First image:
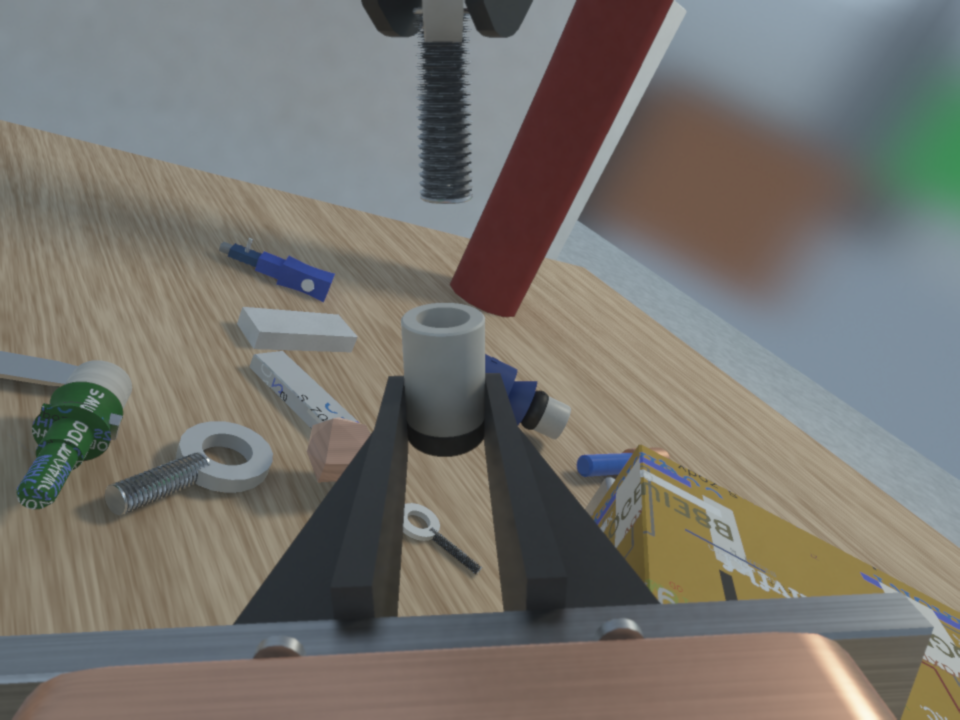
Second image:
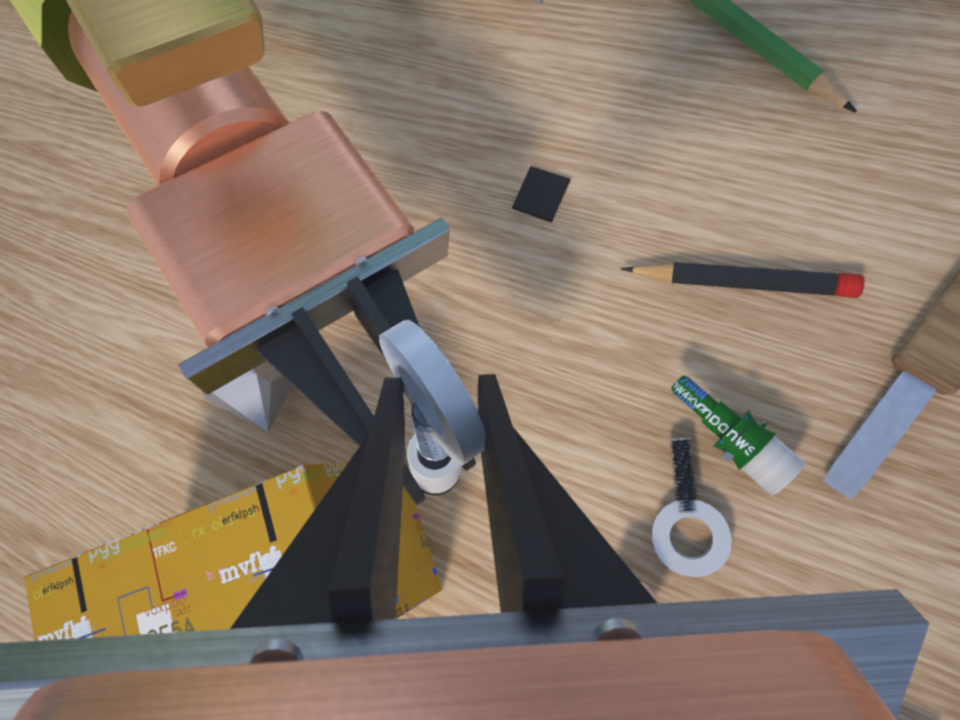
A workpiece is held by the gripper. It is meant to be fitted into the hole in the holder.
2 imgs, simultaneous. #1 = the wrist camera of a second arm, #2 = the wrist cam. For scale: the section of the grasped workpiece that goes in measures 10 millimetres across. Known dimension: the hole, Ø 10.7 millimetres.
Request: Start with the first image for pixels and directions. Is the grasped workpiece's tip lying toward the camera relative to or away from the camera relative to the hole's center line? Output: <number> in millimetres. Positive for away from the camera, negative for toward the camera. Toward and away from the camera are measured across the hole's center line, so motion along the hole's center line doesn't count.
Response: 3
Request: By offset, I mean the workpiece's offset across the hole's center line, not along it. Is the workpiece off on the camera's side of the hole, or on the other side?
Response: the other side
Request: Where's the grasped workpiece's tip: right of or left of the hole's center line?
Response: Right
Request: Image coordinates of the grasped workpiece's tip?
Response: (446, 198)
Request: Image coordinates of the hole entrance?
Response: (443, 317)
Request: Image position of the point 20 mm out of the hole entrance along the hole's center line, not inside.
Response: (440, 215)
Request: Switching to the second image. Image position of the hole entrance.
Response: (434, 452)
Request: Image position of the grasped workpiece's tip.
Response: (435, 442)
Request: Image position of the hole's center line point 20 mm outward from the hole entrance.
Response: (433, 434)
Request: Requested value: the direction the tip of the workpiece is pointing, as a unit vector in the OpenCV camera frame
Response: [-0.05, 0.37, 0.93]
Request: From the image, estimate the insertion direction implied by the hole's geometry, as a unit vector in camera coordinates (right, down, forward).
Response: [-0.05, 0.37, 0.93]
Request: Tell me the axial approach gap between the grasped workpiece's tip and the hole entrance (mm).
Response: 22
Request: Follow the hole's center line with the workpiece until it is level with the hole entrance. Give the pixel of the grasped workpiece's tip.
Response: (436, 461)
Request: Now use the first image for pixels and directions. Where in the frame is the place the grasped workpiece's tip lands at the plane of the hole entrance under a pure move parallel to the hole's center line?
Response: (448, 312)
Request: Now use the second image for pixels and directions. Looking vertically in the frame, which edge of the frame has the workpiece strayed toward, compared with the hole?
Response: The bottom edge
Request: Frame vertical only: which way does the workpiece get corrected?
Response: Toward the top
